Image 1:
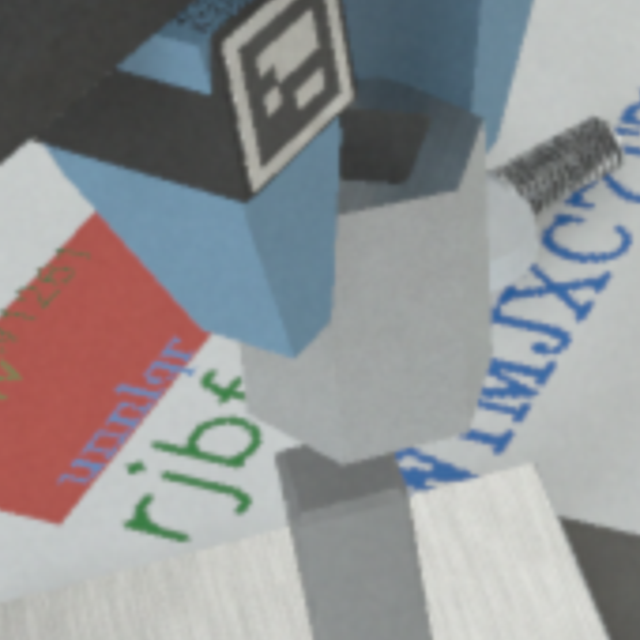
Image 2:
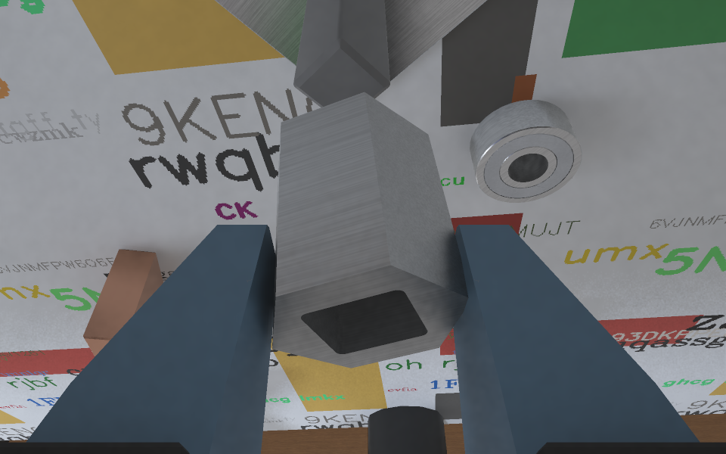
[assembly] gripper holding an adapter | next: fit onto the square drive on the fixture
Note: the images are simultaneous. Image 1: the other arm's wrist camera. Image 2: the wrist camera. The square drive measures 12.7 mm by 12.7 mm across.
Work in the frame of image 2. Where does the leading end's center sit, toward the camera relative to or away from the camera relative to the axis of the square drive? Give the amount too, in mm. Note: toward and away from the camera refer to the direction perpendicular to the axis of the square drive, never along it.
away, 5.1 mm
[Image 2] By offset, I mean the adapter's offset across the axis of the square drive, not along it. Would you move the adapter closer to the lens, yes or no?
Yes
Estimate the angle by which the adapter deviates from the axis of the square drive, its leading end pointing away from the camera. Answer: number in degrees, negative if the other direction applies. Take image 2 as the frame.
-1
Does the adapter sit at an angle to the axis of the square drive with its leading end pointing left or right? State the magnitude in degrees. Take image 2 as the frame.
left, 5°
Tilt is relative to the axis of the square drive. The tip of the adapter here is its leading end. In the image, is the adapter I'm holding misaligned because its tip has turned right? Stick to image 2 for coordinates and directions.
No
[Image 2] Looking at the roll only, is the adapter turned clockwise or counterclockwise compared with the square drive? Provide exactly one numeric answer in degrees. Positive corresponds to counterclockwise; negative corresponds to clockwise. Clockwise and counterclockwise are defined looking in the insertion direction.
-25
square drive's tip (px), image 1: (339, 468)
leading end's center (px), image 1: (372, 386)
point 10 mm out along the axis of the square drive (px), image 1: (327, 401)
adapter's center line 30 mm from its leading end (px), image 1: (355, 148)
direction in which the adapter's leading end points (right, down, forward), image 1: [-0.05, 0.81, 0.58]
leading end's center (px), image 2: (350, 159)
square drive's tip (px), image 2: (341, 87)
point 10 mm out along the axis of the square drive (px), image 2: (339, 123)
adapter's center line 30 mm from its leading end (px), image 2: (366, 321)
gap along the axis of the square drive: 12.9 mm
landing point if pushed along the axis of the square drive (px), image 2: (351, 112)
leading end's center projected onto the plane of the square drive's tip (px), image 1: (387, 472)
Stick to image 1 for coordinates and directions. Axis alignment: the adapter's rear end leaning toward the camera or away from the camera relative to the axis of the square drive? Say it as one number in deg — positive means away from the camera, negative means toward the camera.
3
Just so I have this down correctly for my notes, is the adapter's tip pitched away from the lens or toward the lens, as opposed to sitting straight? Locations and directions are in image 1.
Toward
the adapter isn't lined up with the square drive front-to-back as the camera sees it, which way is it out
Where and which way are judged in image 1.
forward, toward the camera
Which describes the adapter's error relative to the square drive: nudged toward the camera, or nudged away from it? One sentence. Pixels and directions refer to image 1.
It's nudged toward the camera.
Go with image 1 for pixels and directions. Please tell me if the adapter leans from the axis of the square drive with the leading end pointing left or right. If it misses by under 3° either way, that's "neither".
left
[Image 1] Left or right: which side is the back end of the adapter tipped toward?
Right
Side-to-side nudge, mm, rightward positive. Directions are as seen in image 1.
-5.0 mm
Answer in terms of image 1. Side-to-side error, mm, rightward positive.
5.0 mm
